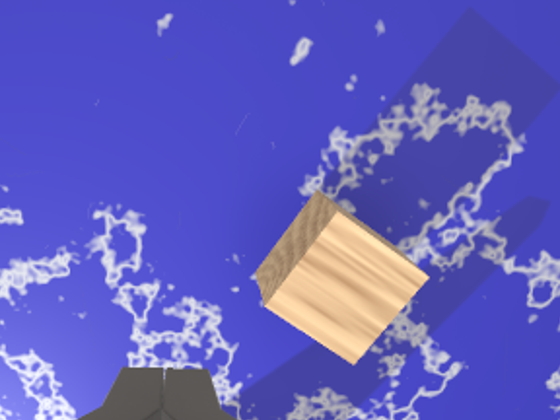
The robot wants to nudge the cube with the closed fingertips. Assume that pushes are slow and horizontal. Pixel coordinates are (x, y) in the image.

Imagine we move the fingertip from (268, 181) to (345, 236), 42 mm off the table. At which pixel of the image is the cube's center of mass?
(334, 274)

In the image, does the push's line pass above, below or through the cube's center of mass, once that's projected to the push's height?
Above it

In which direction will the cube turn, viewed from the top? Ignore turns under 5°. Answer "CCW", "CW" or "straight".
CW
